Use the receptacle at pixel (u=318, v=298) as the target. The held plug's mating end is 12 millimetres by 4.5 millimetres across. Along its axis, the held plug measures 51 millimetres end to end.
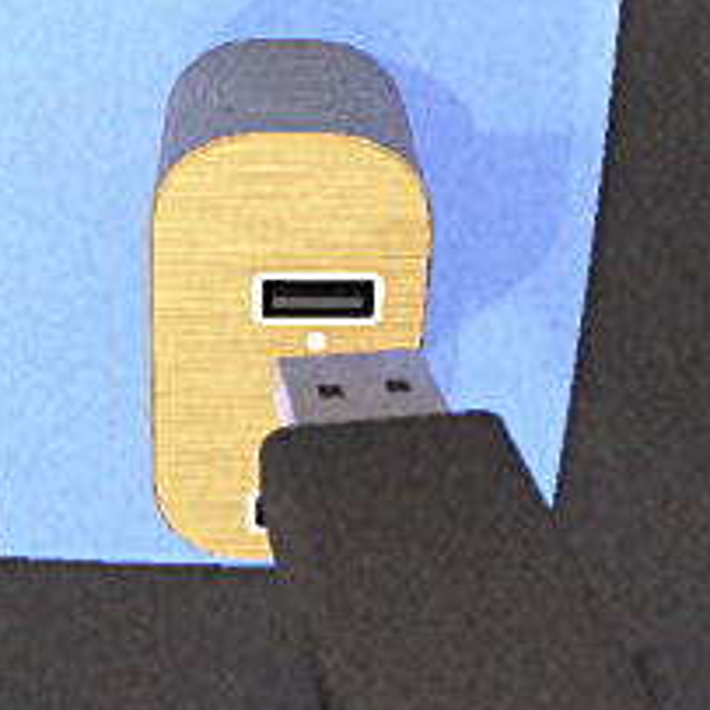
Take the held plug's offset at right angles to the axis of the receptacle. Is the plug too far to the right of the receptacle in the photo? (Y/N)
Y
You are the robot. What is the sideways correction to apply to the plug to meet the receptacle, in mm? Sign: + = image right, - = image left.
-2 mm
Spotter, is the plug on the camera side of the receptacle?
Yes
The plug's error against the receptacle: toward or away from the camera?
Toward
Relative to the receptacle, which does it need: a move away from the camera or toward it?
away
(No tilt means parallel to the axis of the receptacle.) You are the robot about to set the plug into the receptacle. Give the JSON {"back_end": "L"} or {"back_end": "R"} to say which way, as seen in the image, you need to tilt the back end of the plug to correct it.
{"back_end": "L"}
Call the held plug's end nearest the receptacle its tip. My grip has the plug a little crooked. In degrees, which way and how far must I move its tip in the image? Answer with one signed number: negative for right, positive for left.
-8°
